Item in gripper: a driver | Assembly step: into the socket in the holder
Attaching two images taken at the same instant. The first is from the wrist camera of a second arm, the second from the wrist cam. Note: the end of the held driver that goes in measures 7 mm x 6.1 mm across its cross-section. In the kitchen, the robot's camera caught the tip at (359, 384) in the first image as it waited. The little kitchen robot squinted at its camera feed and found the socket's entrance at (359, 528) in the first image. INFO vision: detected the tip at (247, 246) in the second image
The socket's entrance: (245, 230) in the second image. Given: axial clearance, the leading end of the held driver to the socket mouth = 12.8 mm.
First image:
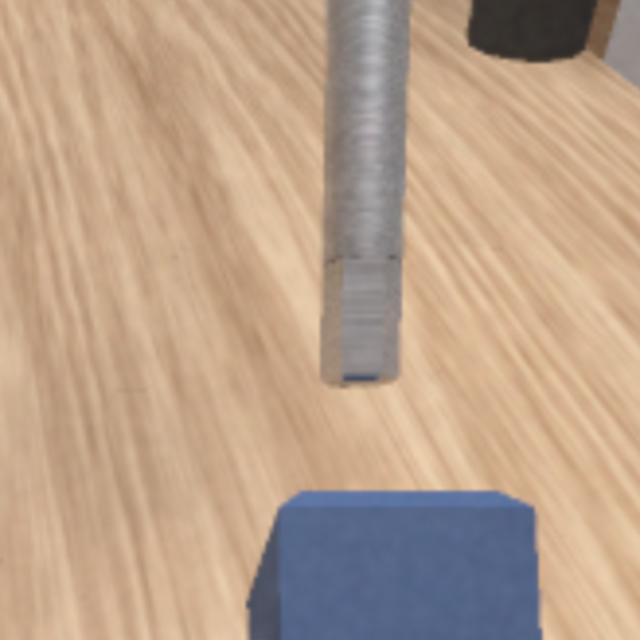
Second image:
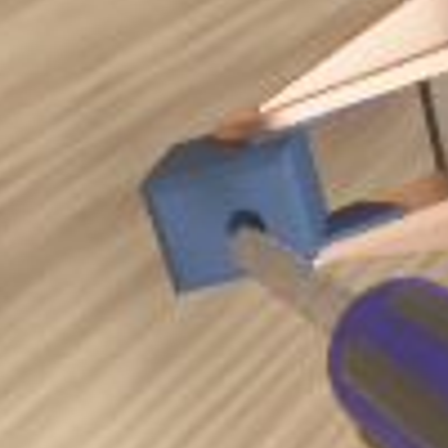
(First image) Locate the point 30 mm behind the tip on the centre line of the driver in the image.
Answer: (368, 7)
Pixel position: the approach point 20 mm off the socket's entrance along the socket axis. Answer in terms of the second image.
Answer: (233, 260)
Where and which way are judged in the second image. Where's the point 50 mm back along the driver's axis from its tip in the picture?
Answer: (337, 310)
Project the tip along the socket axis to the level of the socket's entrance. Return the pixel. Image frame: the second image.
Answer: (253, 228)
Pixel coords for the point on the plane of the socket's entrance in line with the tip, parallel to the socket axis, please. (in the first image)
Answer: (363, 522)
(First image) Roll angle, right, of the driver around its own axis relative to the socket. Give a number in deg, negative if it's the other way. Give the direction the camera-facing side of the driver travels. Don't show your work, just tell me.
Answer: -8.3
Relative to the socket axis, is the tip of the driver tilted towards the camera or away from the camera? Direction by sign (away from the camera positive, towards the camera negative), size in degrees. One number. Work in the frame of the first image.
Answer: 19.5
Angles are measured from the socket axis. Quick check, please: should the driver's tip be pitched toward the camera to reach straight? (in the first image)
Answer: Yes
